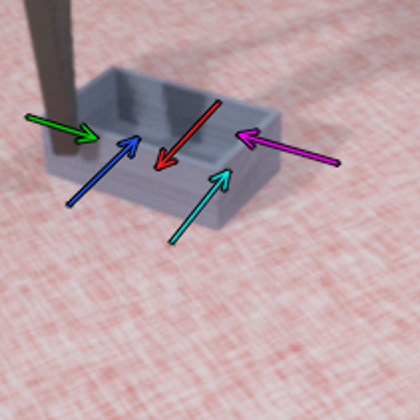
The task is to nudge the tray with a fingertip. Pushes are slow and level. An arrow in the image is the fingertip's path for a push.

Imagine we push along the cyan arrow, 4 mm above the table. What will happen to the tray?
It slides, and turns counterclockwise by about 35° (seen from above).
